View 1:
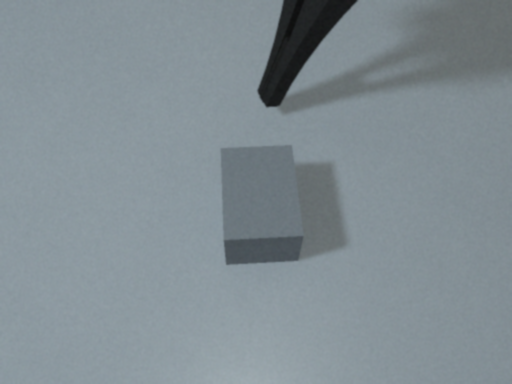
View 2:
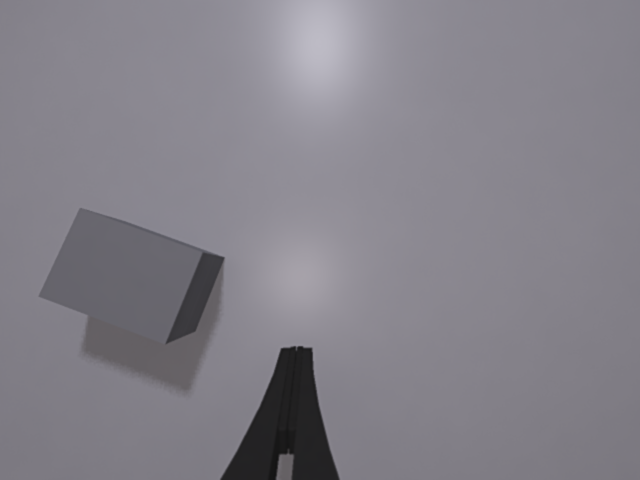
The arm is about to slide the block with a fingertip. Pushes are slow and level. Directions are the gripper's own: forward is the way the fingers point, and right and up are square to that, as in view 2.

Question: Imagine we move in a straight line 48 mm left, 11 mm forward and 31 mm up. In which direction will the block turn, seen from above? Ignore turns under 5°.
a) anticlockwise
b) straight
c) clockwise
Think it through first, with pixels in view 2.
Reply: The push goes from (297, 355) to (167, 263).
In view 2, it goes mostly left.
The center of mass is at (142, 274). Projected to the push's height, it's at (147, 274).
The push's line passes above the center of mass.
Pushing left, above the center of mass, turns it counterclockwise.
Answer: a
